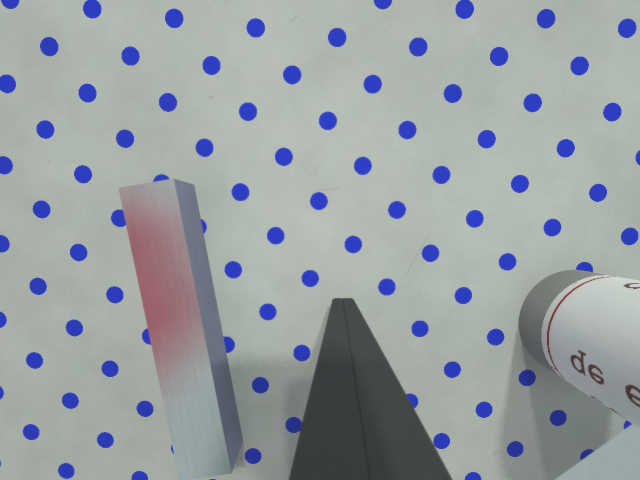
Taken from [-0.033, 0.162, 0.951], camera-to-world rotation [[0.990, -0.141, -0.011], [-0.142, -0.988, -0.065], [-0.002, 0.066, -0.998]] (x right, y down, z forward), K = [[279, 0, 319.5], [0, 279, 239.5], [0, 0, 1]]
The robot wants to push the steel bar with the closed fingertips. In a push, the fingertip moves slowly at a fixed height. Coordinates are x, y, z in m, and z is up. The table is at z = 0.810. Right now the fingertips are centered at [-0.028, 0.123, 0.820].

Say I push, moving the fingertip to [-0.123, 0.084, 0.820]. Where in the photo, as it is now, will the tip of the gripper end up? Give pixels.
[161, 405]

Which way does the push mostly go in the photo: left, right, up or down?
left

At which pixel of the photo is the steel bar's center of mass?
[187, 327]

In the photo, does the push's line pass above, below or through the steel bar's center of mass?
Below it

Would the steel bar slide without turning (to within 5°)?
No.
